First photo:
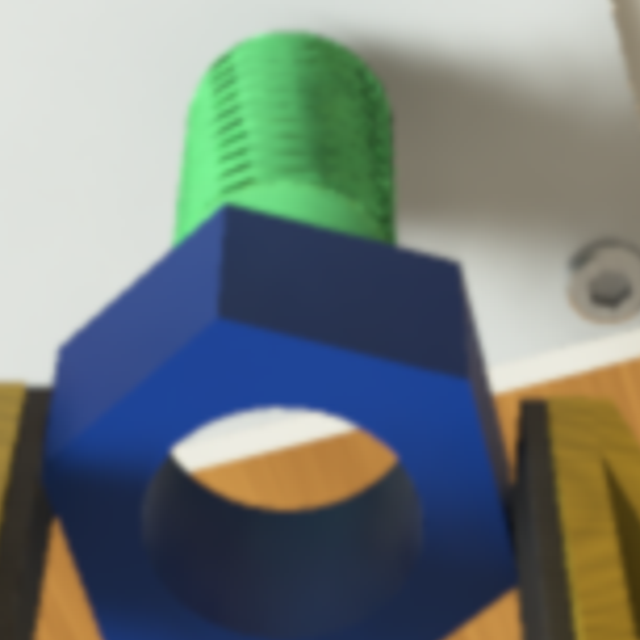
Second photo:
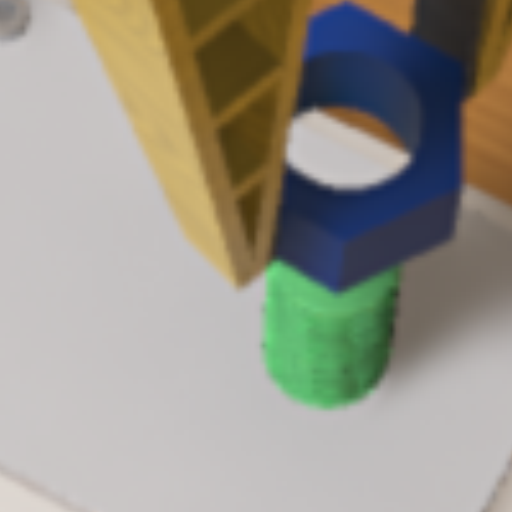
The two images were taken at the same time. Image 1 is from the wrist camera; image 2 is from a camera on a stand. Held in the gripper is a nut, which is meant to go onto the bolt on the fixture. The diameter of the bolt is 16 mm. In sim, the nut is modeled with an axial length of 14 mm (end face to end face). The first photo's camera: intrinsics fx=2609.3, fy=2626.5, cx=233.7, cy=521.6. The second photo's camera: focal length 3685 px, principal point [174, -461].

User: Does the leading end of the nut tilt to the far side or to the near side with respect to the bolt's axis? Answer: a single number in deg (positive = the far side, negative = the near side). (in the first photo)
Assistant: -1.8
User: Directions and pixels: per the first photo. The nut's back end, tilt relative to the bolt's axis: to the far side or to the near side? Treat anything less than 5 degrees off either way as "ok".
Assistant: ok
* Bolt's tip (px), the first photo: [283, 285]
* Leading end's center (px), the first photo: [286, 400]
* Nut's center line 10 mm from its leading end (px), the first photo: [283, 492]
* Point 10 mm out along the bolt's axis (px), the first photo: [281, 359]
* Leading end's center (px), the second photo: [338, 174]
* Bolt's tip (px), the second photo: [335, 252]
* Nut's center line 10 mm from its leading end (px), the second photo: [344, 133]
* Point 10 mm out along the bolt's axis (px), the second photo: [339, 212]
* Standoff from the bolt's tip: 16.9 mm
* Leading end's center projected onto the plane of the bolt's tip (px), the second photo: [331, 244]
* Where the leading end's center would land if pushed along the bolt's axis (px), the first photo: [289, 271]
